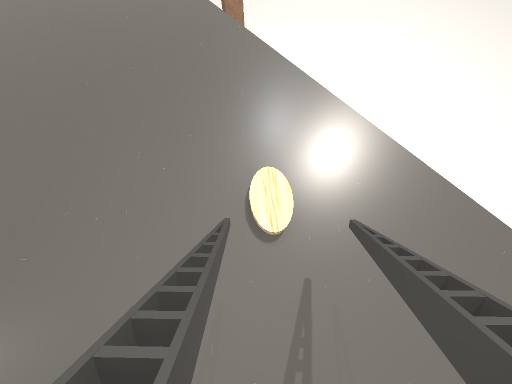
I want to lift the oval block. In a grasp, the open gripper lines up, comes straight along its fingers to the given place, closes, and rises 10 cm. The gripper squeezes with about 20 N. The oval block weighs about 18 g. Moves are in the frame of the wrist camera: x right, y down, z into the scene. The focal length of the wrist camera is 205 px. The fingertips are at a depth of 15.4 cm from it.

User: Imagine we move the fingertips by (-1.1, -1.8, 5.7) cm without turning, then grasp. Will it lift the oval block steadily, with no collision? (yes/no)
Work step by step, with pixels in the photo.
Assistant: Open fingertips: (226, 196) and (312, 197)
Their height above the table: 0.9 cm
Way in: clear.
The fingers overlap it by 0.6 cm from their tips.
Width at the pads: 4.3 cm
Once gripped, the pads press on it head-on.
Weight: about 18 g
Center of mass: (270, 199)
The pads can hold that.
Answer: yes
